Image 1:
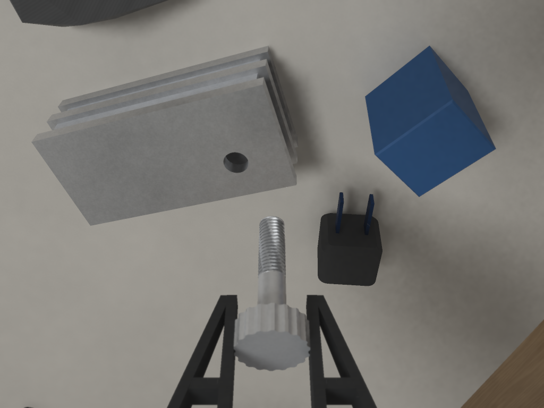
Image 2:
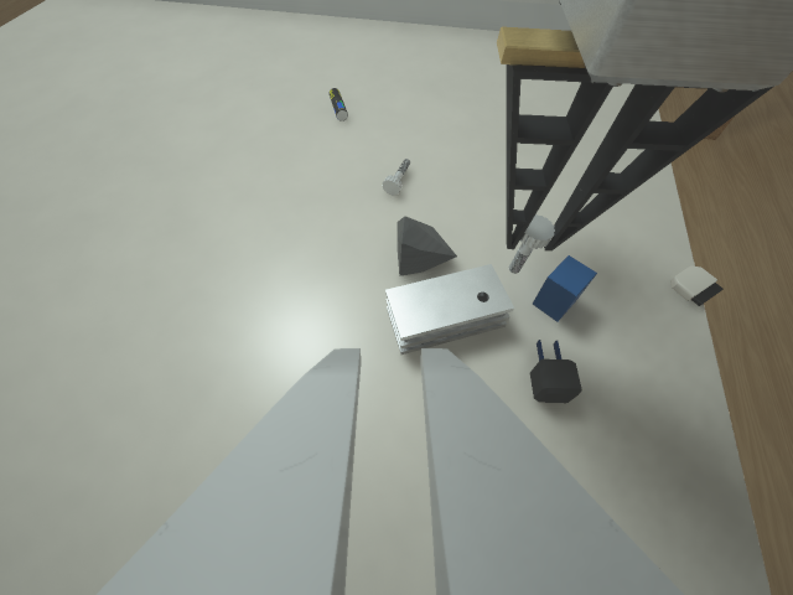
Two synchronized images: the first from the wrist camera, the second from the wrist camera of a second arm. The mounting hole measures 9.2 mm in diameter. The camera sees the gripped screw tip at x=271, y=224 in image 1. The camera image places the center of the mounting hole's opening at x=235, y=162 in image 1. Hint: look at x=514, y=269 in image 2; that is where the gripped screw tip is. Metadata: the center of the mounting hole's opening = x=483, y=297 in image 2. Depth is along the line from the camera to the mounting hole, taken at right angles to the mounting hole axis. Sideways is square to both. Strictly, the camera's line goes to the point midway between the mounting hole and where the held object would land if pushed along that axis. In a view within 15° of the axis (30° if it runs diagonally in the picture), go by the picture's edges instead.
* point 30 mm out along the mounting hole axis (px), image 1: x=225, y=217
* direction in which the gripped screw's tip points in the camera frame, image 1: [0.00, -0.69, 0.72]
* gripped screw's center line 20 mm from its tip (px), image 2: x=524, y=251
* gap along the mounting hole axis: 33.7 mm
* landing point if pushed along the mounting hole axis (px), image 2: x=502, y=295
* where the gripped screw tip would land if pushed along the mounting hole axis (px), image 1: x=277, y=160
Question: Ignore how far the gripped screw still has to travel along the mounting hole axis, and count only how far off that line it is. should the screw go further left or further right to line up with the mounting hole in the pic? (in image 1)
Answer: further left
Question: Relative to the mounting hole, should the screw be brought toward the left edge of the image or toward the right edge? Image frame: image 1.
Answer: It should be brought toward the left edge.
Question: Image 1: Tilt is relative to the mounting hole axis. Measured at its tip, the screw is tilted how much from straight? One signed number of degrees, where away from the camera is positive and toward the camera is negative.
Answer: -3°
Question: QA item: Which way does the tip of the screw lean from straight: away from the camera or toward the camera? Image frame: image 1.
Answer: The tip leans 3° toward the camera.
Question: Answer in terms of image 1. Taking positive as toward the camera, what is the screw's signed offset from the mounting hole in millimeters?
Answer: +3.5 mm
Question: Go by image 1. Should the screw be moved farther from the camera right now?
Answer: Yes
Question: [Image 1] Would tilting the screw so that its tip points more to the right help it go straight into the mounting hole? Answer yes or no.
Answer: yes
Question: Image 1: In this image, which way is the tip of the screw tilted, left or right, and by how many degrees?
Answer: Left, 4 degrees
